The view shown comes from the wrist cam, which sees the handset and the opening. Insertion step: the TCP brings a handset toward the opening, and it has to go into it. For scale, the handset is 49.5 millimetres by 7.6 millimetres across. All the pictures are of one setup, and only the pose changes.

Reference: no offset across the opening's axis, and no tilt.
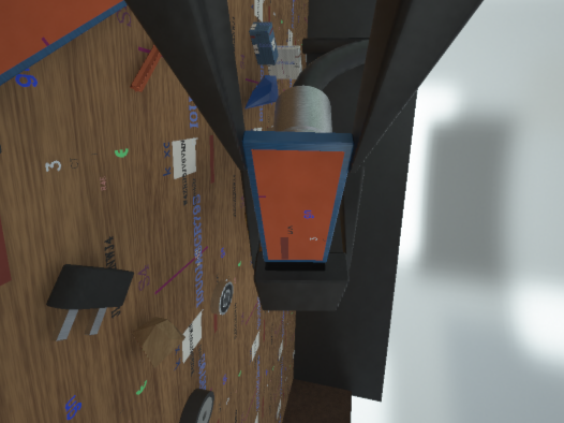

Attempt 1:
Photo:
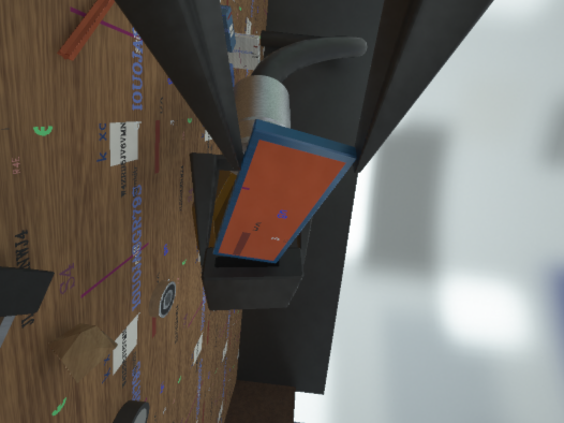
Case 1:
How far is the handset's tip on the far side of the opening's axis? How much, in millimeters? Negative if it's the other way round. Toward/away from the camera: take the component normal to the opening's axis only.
1.6
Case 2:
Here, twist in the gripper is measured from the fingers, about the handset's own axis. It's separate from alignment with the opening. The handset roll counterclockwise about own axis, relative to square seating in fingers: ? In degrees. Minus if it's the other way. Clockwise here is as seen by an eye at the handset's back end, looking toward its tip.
0
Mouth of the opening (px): (247, 261)
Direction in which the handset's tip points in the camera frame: [-0.36, 0.62, 0.70]
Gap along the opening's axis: 10.4 mm
